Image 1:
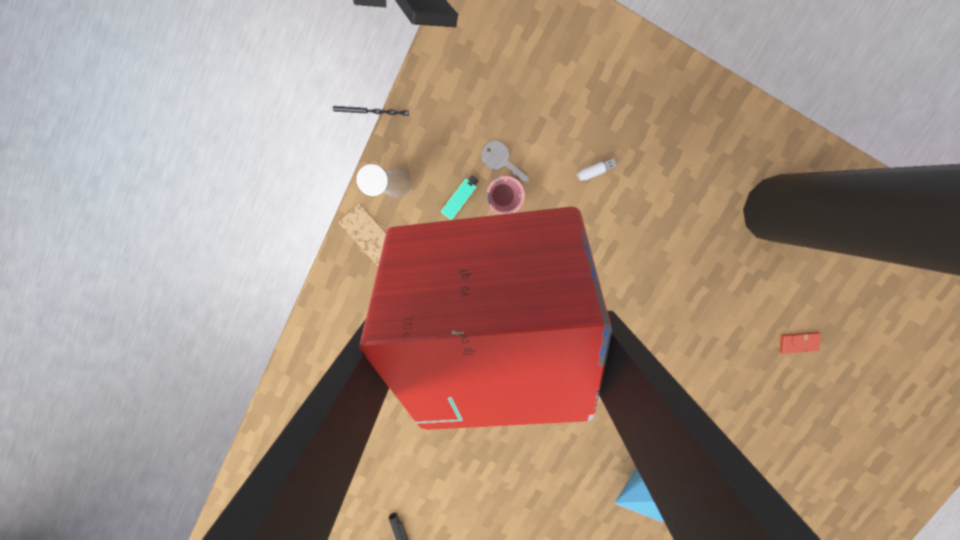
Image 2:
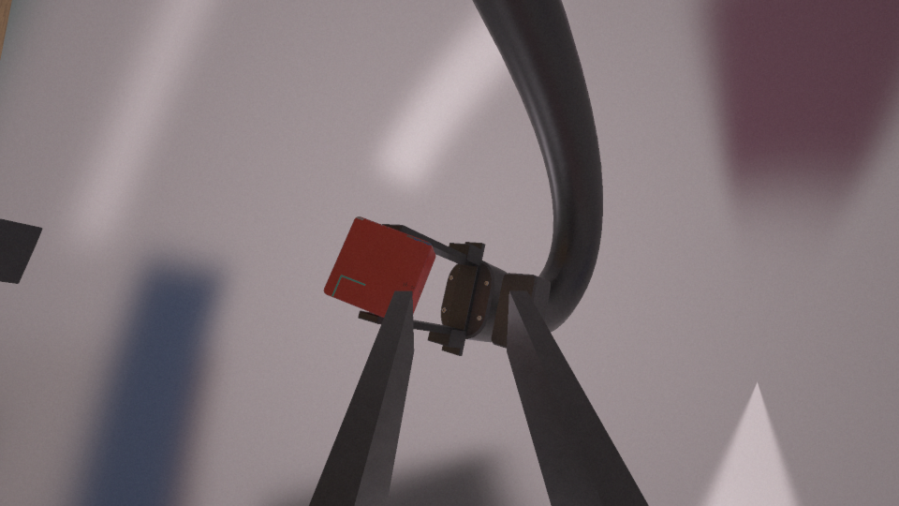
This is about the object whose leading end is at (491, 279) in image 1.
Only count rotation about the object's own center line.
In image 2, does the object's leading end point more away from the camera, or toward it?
toward

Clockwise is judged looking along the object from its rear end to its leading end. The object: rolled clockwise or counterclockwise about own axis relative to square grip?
counterclockwise

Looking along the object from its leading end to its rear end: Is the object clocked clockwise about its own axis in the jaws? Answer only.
yes
